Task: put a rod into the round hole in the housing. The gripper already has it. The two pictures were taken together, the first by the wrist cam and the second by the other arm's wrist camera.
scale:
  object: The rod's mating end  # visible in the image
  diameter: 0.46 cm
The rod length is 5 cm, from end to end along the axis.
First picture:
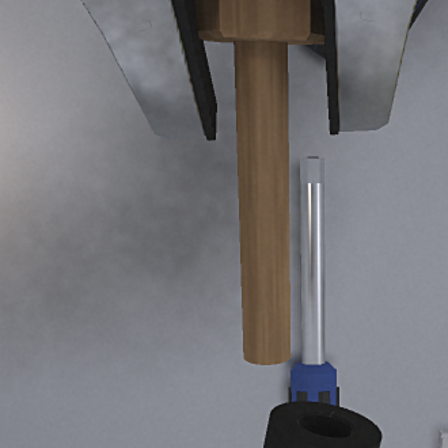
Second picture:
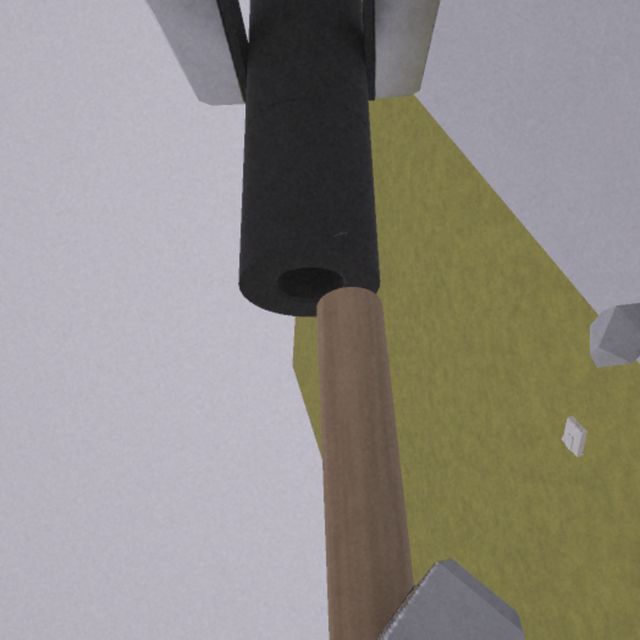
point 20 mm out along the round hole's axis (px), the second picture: (313, 546)
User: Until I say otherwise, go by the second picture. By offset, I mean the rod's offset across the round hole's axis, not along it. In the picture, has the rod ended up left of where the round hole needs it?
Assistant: No
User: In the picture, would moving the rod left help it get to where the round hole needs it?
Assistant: Yes
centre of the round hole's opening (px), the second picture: (310, 285)
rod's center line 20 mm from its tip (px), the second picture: (372, 612)
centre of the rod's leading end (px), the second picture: (349, 308)
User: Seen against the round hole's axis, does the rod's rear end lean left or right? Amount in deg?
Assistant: right, 1°
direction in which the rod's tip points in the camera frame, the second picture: [-0.10, -0.78, 0.62]
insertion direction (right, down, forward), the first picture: [-0.22, 0.94, 0.28]
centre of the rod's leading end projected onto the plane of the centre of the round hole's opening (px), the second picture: (346, 242)
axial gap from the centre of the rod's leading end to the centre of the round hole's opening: 5.4 mm
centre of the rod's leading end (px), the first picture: (267, 356)
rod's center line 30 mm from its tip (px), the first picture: (260, 22)
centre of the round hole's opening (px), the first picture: (326, 424)
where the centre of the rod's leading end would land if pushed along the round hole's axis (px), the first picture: (257, 407)
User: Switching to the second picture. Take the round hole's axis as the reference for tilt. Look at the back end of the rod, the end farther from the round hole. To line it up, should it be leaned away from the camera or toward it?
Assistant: Away
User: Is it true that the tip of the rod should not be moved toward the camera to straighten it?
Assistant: No
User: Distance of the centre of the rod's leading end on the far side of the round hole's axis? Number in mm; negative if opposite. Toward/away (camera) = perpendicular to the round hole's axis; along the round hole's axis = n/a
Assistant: -6.4
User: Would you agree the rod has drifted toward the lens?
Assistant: Yes
